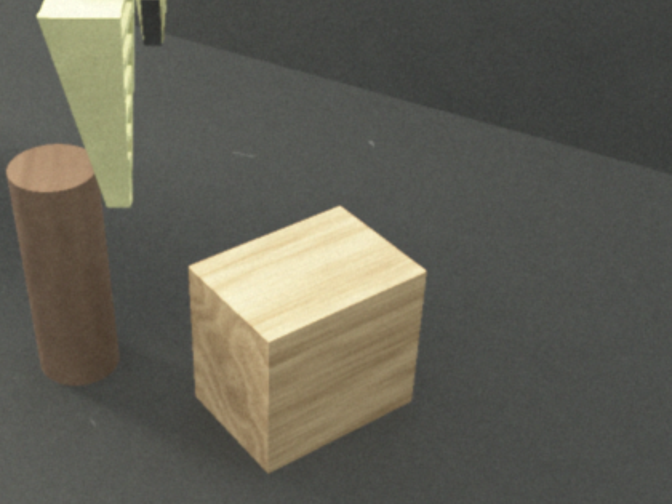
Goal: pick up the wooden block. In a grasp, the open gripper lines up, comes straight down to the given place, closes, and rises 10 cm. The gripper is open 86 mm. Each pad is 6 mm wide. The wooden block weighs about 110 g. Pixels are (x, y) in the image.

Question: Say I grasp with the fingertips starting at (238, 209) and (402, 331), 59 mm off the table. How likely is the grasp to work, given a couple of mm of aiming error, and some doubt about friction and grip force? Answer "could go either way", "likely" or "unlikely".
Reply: could go either way
